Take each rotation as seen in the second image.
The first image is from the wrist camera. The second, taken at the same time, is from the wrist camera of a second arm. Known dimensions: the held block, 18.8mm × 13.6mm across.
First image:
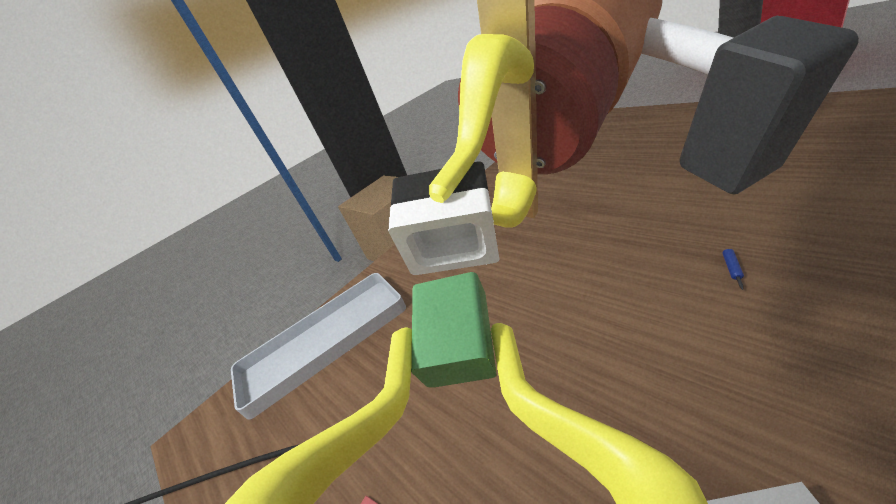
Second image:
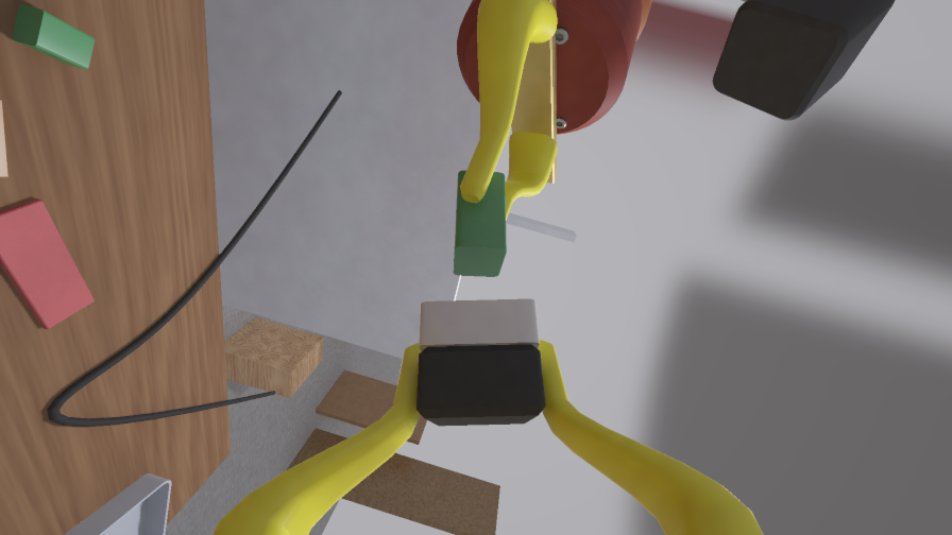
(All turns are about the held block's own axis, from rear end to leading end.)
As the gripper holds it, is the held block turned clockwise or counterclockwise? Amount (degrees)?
clockwise, 16°
